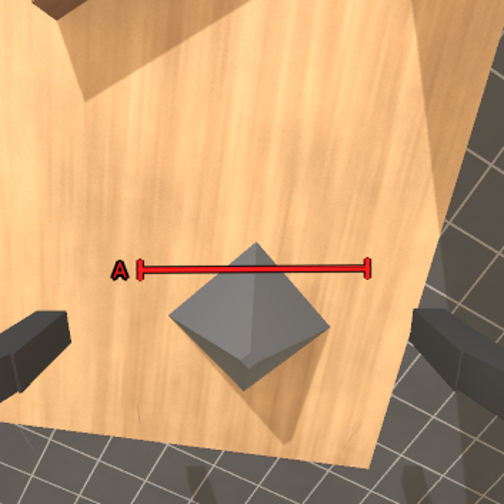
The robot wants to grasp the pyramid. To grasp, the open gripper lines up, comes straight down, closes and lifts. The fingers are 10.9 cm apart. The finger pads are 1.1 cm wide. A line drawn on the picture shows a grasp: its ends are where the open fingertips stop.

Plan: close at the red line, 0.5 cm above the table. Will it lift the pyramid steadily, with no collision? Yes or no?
No
